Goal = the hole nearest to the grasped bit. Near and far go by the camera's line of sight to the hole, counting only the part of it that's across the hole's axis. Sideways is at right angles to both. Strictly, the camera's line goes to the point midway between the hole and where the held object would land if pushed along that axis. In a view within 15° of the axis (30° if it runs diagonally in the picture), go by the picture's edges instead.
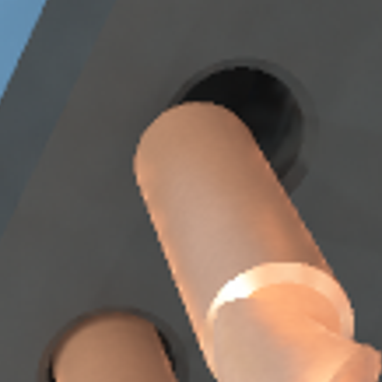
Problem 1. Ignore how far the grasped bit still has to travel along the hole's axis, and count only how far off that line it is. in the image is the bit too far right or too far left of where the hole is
too far left
